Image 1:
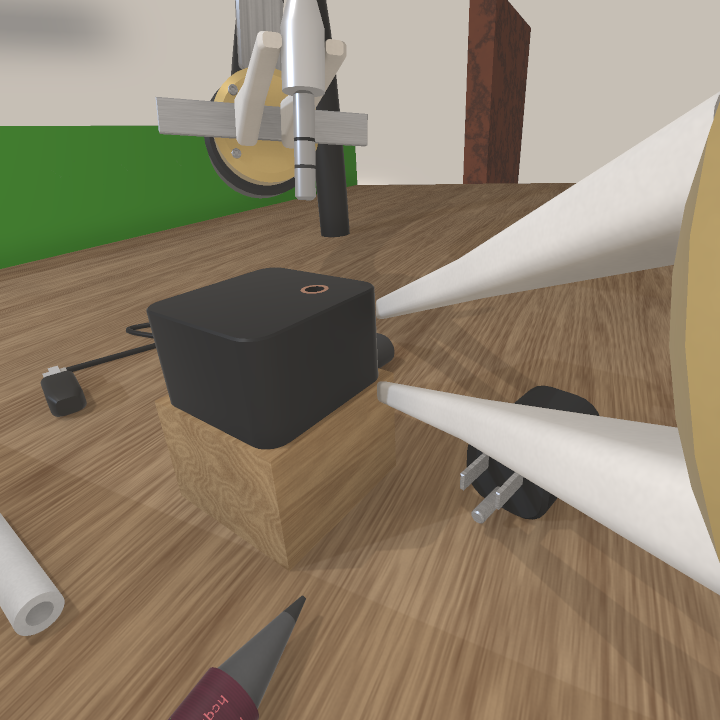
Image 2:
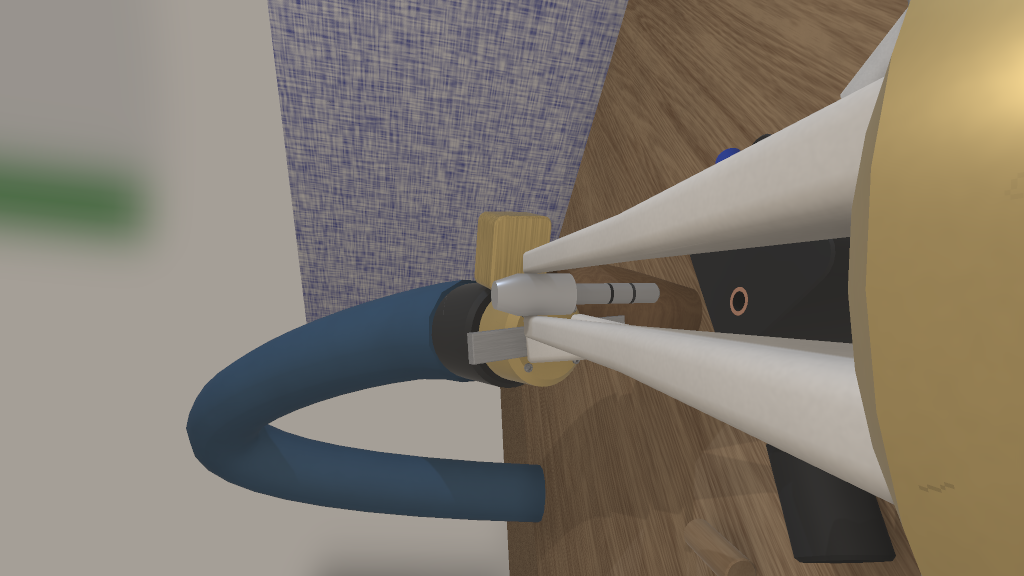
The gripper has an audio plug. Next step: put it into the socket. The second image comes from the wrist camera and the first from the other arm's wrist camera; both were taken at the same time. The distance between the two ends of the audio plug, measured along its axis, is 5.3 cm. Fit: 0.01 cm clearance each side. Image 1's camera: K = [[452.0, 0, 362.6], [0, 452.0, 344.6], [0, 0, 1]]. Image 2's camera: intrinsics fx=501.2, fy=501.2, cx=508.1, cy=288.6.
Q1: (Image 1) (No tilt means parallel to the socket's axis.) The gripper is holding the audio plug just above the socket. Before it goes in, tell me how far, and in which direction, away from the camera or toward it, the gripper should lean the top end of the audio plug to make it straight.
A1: 8 degrees, toward the camera
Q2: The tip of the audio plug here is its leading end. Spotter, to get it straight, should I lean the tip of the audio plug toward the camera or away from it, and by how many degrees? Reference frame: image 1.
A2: Away from the camera, 8°
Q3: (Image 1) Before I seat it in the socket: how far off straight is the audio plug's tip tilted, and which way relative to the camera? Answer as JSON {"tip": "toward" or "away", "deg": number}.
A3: {"tip": "toward", "deg": 8}
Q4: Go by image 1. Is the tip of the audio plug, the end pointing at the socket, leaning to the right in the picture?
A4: No
